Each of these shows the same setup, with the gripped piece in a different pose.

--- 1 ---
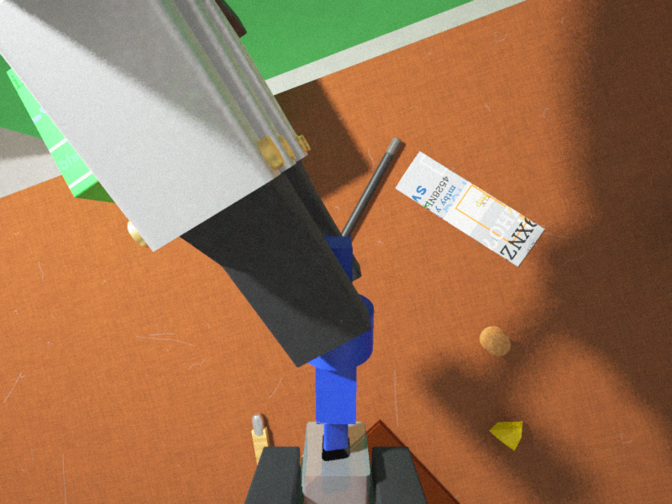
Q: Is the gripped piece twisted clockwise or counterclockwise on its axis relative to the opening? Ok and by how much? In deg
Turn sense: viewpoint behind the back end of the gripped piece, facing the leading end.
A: 0 degrees
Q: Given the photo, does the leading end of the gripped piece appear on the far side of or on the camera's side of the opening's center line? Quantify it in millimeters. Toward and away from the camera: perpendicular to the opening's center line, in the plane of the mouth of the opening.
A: 0.0 mm
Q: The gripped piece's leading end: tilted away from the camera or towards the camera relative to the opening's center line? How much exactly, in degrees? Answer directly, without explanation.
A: 0 degrees
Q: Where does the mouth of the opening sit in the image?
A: (336, 446)

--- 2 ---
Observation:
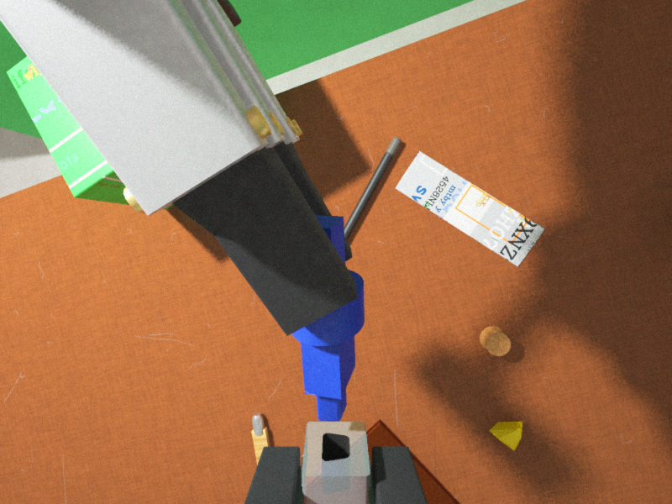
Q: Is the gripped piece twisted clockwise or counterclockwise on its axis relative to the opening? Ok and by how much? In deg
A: 16 degrees clockwise
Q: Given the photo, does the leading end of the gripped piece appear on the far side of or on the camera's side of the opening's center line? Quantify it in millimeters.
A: 5.2 mm to the far side
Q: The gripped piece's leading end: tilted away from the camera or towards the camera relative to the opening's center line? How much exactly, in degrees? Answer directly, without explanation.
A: 3 degrees away
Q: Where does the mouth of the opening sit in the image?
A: (336, 446)

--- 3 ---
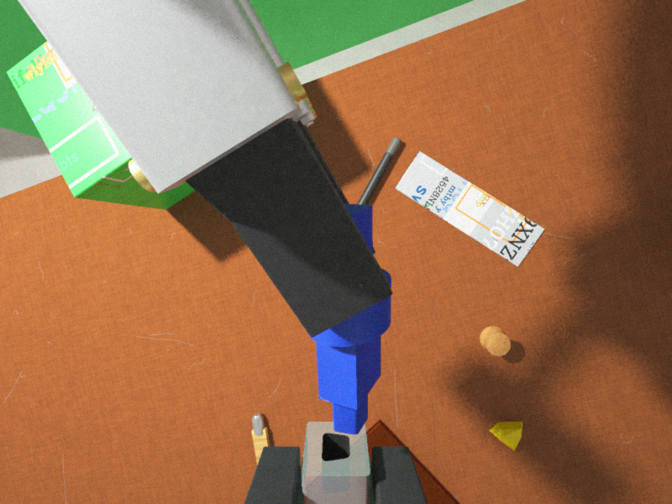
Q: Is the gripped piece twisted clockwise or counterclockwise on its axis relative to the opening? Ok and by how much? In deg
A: 27 degrees clockwise
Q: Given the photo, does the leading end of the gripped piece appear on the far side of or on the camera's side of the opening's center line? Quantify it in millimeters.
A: 4.5 mm to the camera's side
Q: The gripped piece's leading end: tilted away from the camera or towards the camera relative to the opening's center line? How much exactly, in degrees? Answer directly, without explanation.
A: 1 degree away
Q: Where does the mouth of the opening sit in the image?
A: (336, 446)

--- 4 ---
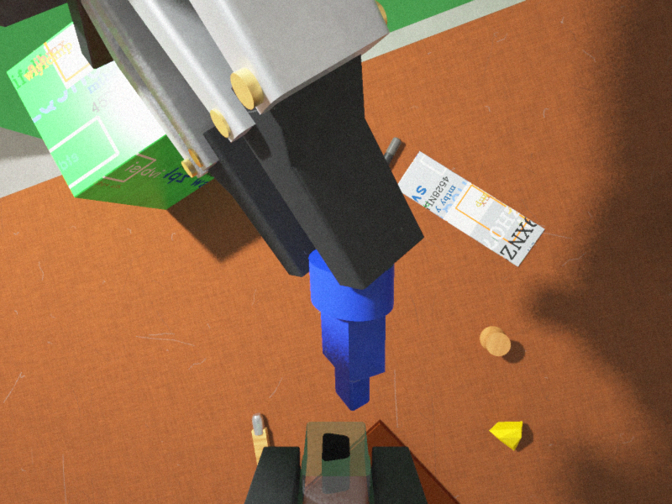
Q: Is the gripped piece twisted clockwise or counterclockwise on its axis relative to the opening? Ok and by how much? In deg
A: 26 degrees counterclockwise
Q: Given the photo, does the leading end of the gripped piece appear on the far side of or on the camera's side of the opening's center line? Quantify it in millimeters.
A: 0.2 mm to the camera's side
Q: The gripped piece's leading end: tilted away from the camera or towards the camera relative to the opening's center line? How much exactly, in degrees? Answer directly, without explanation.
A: 2 degrees away
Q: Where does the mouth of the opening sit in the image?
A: (336, 446)

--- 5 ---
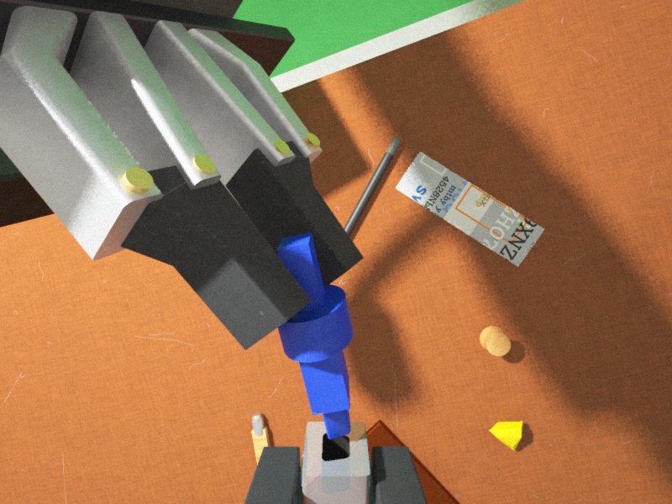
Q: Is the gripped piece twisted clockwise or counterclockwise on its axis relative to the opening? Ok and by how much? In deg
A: 0 degrees
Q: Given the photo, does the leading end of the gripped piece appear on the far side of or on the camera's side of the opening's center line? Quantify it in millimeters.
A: 3.8 mm to the far side
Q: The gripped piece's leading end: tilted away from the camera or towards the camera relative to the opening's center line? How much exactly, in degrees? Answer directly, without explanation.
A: 0 degrees
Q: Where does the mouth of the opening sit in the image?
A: (336, 446)

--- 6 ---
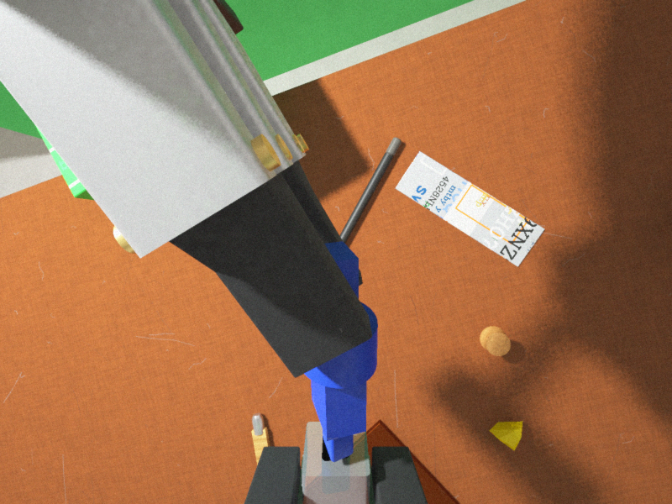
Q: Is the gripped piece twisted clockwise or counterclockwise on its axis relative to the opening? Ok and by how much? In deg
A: 17 degrees counterclockwise
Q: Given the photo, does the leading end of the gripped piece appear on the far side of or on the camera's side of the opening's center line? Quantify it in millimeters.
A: 3.0 mm to the camera's side
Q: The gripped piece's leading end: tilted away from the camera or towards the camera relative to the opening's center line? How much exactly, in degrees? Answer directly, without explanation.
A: 5 degrees away
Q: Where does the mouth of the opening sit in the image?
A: (336, 446)

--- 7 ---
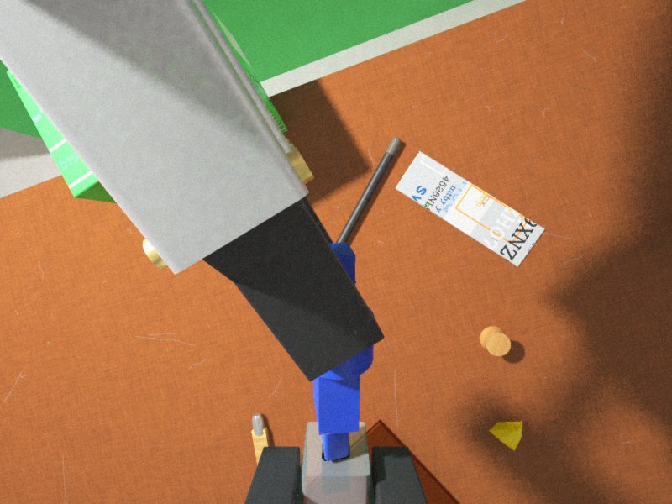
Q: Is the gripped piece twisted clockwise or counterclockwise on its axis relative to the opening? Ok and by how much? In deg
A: 8 degrees counterclockwise
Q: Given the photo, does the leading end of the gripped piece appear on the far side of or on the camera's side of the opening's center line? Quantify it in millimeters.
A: 1.8 mm to the camera's side
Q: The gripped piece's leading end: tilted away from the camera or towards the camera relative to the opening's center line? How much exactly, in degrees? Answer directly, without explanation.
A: 0 degrees
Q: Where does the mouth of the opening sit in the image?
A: (336, 446)

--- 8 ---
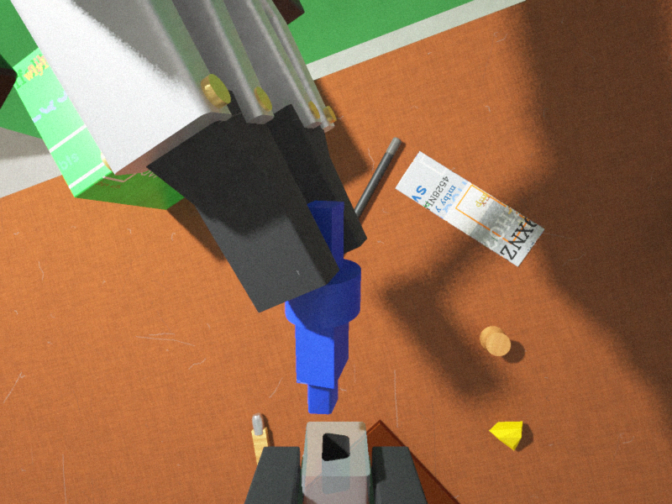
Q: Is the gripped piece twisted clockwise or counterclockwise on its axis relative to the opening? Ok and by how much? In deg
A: 15 degrees clockwise
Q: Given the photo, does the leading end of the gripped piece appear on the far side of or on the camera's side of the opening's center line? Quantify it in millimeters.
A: 3.0 mm to the far side
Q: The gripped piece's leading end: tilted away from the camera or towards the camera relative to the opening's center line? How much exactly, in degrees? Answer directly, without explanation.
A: 1 degree towards
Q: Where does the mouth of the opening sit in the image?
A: (336, 446)
